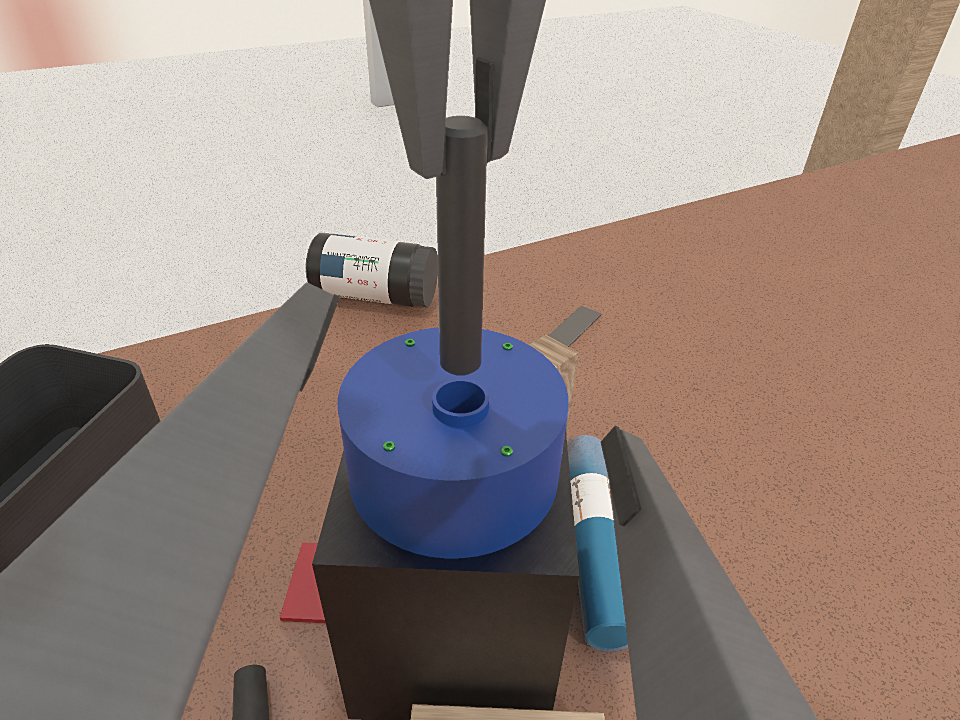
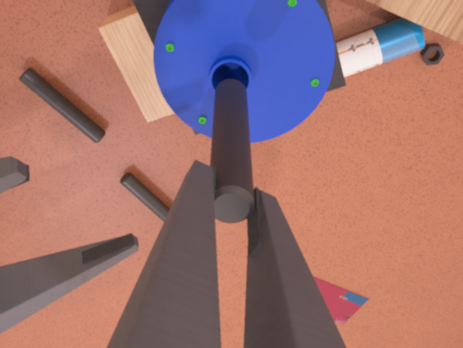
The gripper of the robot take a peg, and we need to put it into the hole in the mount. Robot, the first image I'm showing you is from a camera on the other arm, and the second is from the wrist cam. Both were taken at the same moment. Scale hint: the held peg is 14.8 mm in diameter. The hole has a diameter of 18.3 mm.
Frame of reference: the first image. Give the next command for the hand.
It's lined up and straight, so guide it straight in.

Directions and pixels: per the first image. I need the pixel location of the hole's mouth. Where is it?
(460, 396)

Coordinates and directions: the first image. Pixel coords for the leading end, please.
(460, 365)

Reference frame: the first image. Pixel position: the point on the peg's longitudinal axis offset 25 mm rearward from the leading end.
(460, 307)

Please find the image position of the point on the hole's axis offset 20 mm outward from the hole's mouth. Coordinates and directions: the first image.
(460, 354)

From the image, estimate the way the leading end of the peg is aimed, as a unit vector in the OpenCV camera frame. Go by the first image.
[-0.02, 0.78, 0.62]

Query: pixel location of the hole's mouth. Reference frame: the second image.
(230, 80)

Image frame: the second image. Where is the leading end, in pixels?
(230, 92)

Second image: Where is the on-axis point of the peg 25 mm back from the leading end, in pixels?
(230, 117)

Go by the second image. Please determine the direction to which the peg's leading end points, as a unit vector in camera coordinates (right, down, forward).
[0.00, -0.56, 0.83]

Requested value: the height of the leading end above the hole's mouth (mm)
15

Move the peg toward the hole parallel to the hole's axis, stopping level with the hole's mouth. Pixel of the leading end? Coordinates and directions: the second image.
(230, 80)

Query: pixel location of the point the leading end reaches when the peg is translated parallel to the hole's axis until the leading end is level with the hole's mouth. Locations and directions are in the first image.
(460, 396)
